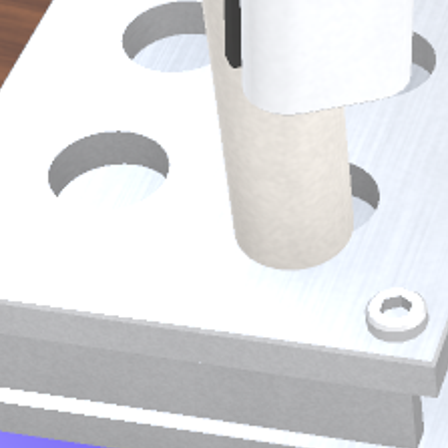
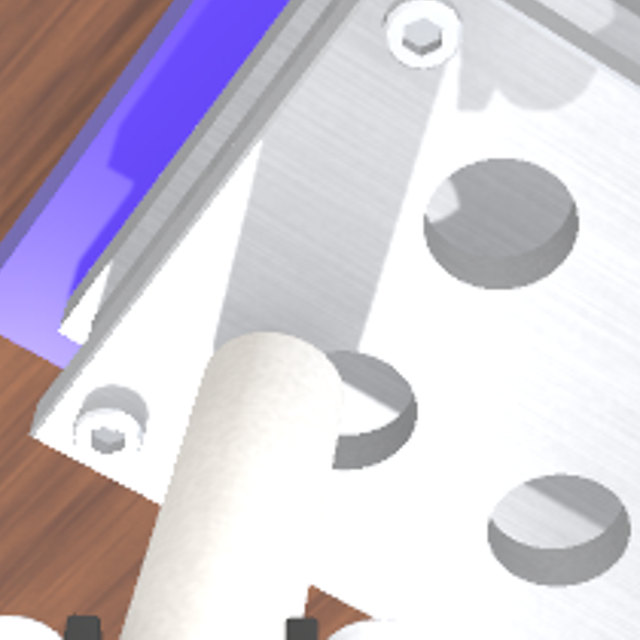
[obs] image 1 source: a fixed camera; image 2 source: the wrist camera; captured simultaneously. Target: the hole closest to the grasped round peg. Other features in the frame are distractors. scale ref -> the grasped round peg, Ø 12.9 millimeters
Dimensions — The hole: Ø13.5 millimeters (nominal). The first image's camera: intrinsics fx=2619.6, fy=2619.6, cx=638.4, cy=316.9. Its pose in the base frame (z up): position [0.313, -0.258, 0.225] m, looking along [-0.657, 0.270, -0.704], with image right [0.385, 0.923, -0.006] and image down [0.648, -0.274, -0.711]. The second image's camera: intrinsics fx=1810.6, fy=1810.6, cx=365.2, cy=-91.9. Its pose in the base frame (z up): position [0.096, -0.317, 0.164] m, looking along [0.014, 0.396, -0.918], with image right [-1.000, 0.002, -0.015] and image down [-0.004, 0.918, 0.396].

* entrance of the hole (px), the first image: (318, 199)
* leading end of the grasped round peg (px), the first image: (294, 225)
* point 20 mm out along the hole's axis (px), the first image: (301, 57)
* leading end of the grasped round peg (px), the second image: (272, 392)
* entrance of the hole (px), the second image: (343, 411)
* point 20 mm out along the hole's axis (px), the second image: (337, 572)
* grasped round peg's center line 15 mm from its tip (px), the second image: (243, 508)
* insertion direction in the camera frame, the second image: [0.01, -0.40, 0.92]
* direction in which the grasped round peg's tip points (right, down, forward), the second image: [0.11, -0.39, 0.92]
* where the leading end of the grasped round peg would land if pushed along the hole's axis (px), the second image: (274, 371)
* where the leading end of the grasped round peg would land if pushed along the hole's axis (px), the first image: (296, 245)
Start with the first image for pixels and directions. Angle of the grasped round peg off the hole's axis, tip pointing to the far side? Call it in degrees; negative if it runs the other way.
6
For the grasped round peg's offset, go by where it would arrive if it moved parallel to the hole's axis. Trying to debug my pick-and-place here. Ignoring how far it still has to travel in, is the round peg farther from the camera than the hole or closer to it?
Closer
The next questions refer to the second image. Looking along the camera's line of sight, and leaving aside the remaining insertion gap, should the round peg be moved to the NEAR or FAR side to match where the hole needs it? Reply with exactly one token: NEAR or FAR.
FAR
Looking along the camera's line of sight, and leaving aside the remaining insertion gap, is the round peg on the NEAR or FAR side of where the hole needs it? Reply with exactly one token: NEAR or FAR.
NEAR
